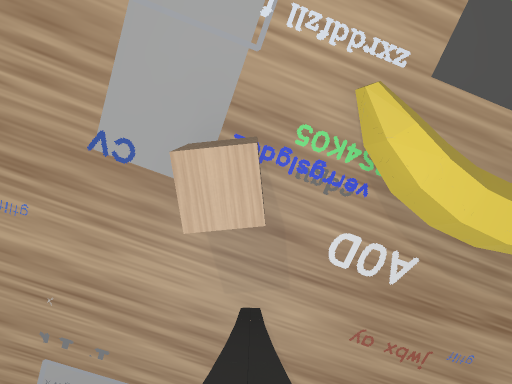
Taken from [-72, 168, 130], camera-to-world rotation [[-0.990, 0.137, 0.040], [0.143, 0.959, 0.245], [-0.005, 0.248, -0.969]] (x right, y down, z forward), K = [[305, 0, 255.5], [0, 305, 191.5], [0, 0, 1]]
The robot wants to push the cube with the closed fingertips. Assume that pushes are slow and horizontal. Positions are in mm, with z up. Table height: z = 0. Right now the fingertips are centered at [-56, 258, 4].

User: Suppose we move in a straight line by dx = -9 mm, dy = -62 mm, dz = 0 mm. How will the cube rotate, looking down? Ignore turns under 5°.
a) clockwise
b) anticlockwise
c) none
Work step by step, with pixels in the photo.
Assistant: The push goes from [250, 313] to [250, 183].
In the photo, it goes mostly up.
The center of mass is at [223, 180]. Projected to the push's height, it's at [226, 175].
The push's line passes right of the center of mass.
Pushing up, right of the center of mass, turns it counterclockwise.
Answer: b
